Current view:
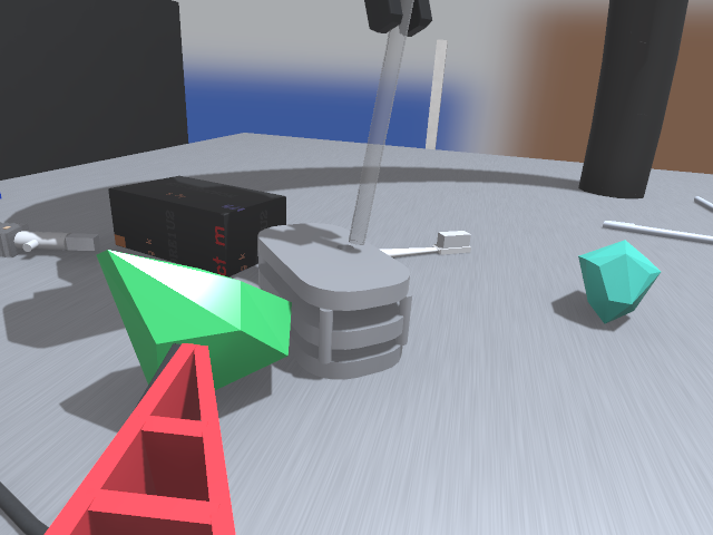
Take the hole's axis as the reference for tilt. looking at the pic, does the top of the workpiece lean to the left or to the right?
right

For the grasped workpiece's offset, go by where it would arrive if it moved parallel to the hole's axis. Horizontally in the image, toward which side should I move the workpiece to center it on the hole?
The left.

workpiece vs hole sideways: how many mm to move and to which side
4.8 mm, left

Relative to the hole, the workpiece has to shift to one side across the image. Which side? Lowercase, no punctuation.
left

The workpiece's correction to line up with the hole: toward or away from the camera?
Away

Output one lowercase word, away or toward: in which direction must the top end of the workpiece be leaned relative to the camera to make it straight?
toward

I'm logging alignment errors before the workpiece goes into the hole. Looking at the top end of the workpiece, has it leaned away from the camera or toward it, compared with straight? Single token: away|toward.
away

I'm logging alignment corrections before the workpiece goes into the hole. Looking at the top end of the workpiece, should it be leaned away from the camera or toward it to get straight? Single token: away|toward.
toward
